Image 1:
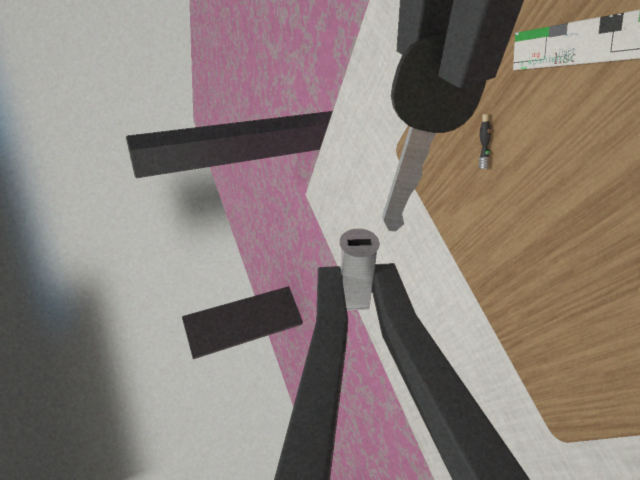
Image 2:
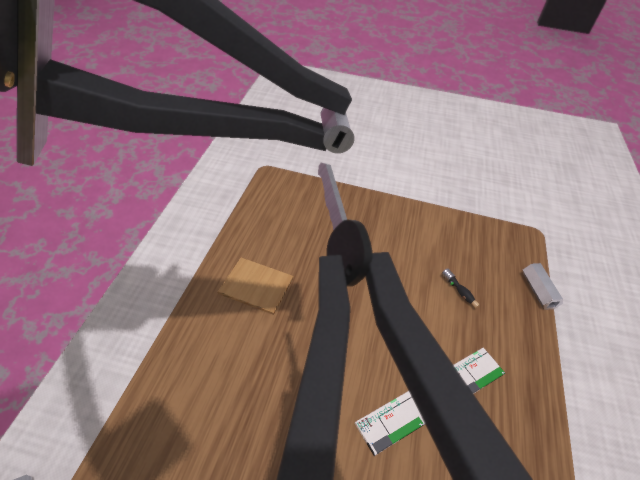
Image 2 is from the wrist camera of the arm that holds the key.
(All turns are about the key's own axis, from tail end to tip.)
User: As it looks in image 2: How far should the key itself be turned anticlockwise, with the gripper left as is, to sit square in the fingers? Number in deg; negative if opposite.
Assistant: 28
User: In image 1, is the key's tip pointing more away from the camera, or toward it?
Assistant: away
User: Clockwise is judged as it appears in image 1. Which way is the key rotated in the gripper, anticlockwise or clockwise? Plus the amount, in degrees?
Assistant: 28 degrees clockwise
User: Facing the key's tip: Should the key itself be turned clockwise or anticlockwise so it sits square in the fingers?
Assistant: clockwise
